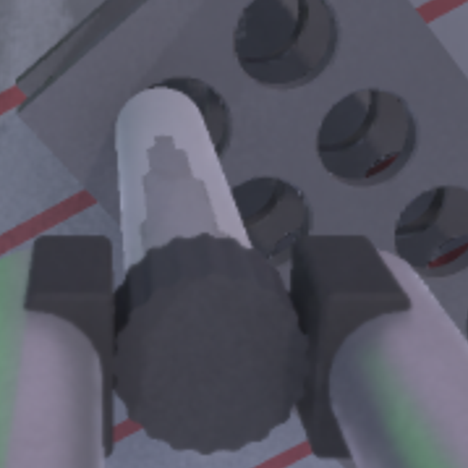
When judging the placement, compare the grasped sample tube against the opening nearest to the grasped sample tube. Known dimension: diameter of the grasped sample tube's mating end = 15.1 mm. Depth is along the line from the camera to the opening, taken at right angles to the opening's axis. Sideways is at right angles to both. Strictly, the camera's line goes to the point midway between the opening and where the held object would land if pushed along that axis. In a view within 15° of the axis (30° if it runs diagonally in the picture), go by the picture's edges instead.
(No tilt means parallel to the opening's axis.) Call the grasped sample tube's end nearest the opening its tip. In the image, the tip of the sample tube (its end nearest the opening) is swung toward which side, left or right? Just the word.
right
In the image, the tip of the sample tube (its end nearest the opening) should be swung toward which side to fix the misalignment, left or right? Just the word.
left
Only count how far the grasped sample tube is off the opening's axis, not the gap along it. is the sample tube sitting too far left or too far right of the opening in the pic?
too far left
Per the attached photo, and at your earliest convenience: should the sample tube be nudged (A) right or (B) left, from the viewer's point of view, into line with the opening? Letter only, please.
A
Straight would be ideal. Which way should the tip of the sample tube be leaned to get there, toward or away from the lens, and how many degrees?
Toward the lens, 3°
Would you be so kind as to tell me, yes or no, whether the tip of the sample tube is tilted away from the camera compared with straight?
Yes
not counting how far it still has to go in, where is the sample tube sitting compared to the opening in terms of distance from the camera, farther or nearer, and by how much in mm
nearer, 2.3 mm
